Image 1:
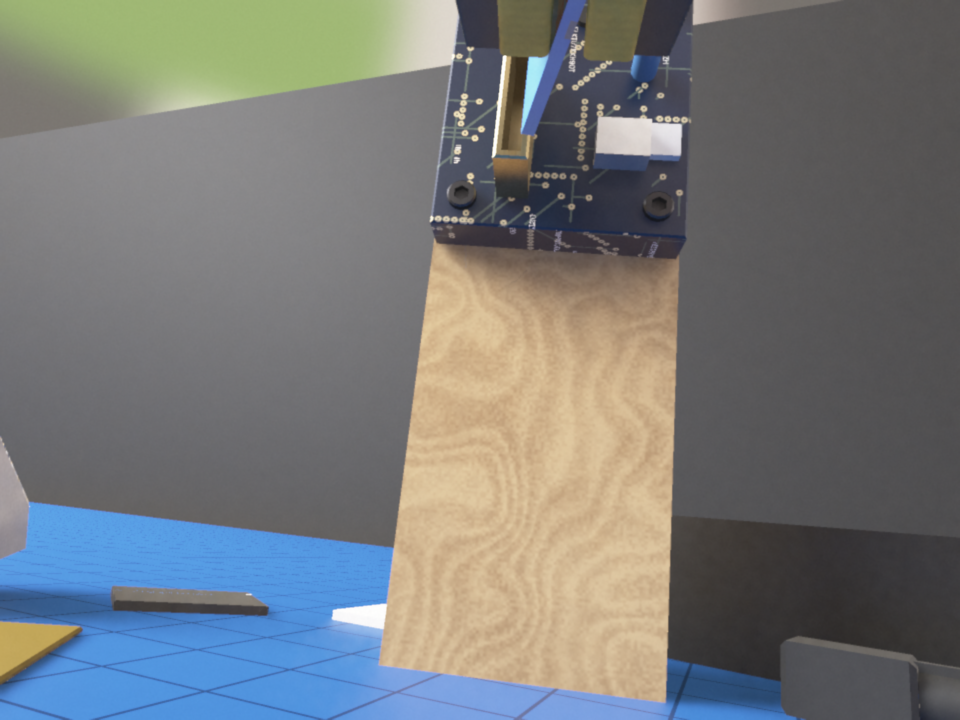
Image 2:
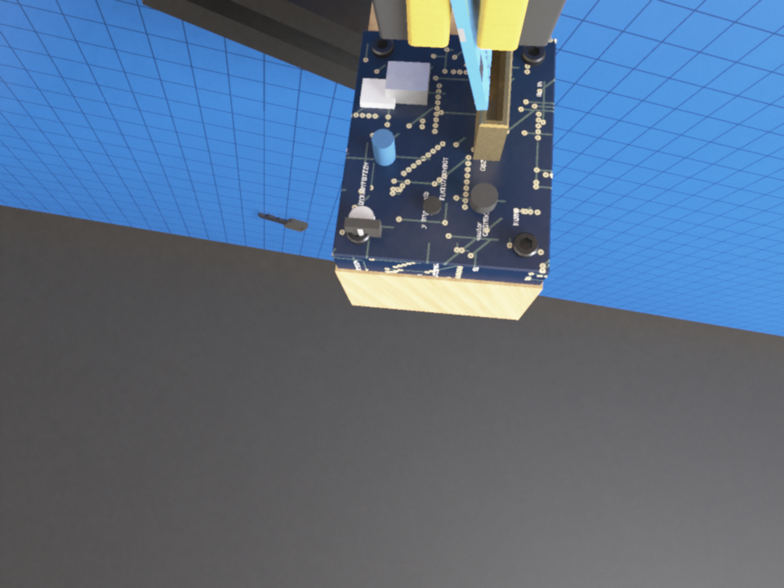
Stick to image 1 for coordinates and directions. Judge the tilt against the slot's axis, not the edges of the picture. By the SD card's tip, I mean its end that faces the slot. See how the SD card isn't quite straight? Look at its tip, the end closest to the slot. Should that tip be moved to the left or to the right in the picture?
Right
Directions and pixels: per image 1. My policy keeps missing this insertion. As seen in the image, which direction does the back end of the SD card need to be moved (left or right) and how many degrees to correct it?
Left, 12.9 degrees
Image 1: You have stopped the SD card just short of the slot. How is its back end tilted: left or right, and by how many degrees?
Right, 12.9°
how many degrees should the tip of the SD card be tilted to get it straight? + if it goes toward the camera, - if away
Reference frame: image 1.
-2.2°
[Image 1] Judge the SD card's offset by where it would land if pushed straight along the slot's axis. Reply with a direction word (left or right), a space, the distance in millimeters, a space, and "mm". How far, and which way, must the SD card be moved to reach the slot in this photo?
left 2.7 mm
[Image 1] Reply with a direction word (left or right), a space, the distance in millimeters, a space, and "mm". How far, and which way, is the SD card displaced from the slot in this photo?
right 2.7 mm
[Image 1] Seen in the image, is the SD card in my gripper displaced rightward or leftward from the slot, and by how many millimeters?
Rightward, 2.7 mm
